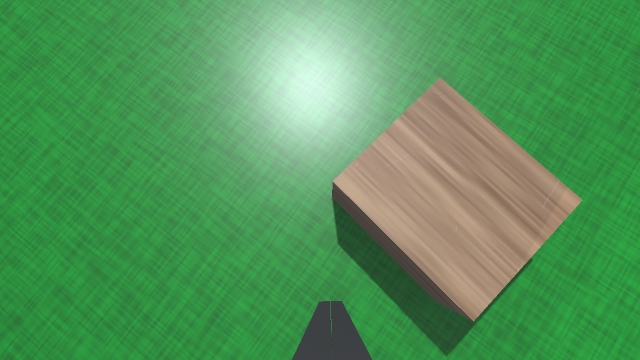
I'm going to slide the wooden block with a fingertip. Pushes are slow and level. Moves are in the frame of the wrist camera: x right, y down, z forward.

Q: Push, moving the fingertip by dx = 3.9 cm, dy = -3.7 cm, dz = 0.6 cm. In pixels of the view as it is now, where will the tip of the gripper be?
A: (427, 212)

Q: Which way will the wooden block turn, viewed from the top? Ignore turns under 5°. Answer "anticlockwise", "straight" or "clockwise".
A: straight
